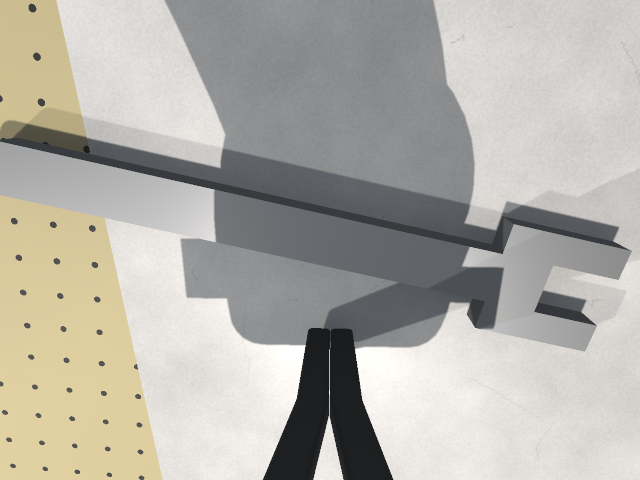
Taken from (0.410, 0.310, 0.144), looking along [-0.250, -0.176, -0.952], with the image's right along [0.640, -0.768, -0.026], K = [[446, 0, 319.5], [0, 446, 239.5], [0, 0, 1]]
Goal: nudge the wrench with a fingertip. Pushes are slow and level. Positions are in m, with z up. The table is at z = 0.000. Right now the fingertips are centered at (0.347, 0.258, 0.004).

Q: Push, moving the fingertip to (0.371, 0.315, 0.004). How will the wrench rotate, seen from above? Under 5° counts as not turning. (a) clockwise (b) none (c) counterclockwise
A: a

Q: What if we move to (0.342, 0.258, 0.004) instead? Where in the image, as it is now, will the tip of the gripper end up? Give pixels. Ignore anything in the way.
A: (321, 349)

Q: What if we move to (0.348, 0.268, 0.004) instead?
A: (309, 322)
